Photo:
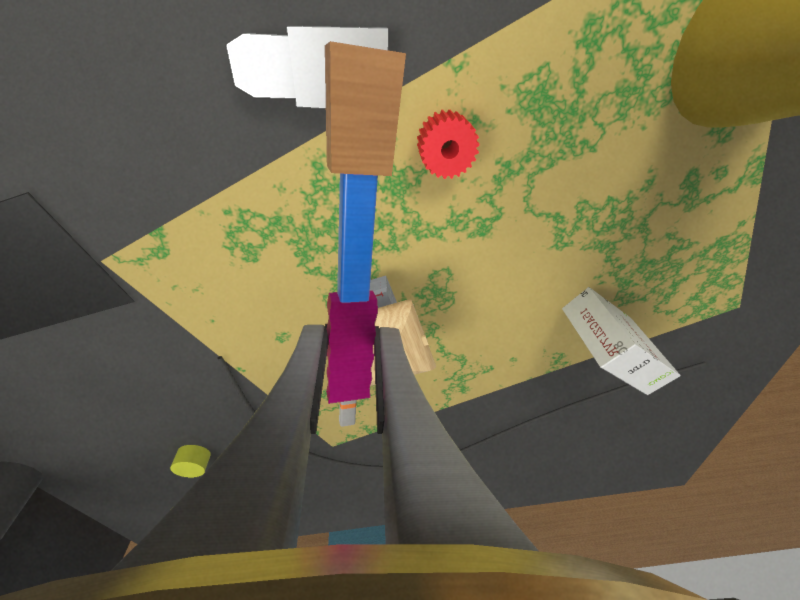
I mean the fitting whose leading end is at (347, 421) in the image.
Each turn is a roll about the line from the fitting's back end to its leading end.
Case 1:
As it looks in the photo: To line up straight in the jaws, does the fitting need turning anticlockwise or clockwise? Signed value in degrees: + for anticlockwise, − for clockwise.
-12
